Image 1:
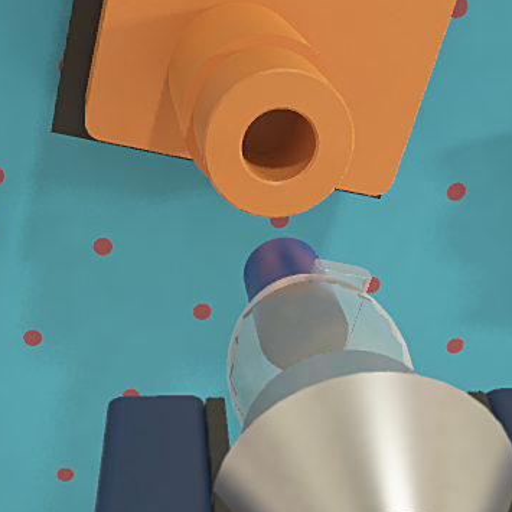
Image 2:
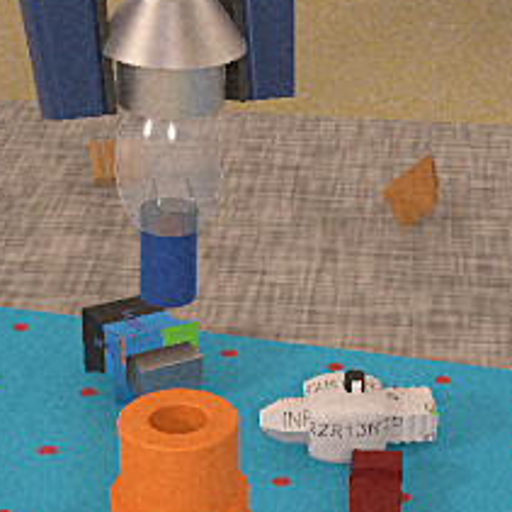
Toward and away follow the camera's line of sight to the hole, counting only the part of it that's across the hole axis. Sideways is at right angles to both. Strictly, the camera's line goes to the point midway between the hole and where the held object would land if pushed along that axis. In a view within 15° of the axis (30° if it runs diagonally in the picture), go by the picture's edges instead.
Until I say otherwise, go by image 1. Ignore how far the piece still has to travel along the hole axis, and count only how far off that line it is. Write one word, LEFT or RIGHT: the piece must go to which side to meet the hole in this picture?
RIGHT
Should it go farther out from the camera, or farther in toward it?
Farther in toward the camera, 9 mm.
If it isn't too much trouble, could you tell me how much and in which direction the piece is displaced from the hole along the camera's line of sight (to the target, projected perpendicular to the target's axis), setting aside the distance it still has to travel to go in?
9 mm away from the camera
